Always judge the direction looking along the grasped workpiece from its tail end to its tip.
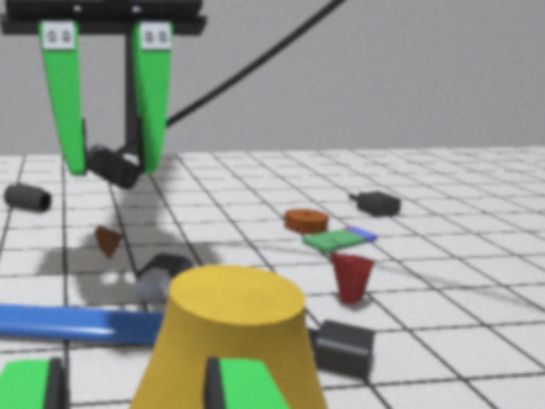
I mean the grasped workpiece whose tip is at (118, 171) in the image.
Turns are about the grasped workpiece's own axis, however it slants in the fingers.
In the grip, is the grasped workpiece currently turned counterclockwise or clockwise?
counterclockwise

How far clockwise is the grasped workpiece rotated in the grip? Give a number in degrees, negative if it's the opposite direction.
-31
